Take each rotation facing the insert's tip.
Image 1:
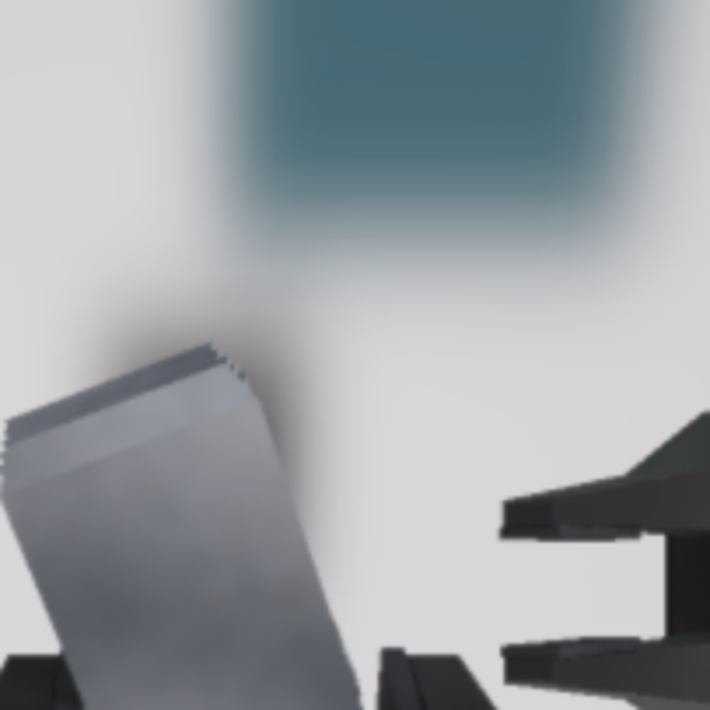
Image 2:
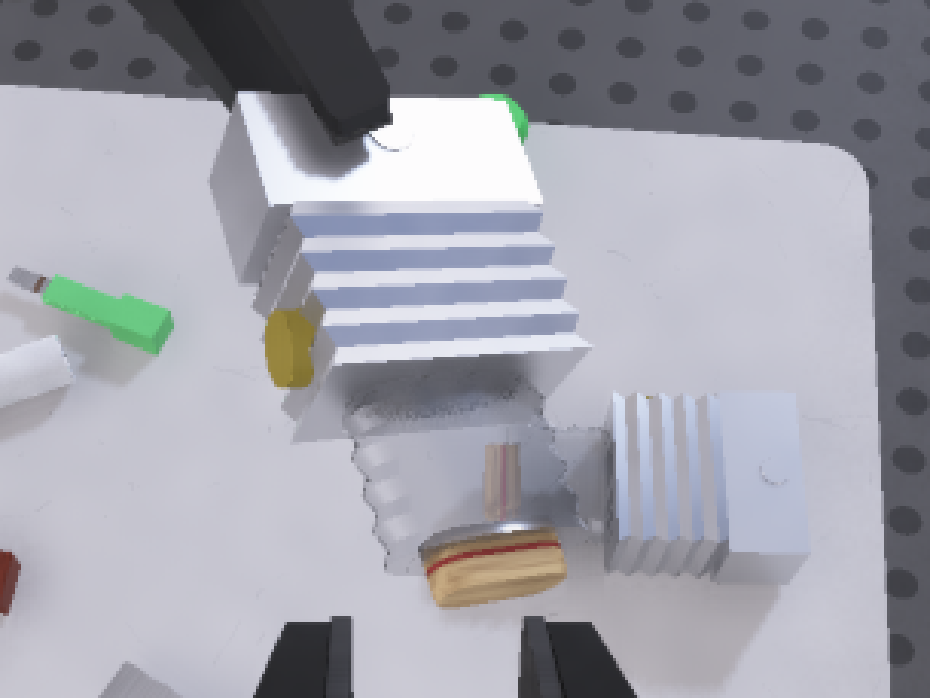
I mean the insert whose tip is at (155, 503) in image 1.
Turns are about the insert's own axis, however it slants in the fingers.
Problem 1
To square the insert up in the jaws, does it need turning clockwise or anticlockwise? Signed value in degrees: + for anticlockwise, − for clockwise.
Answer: 20

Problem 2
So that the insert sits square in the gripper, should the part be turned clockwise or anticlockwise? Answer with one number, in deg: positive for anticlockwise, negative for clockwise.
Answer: 20
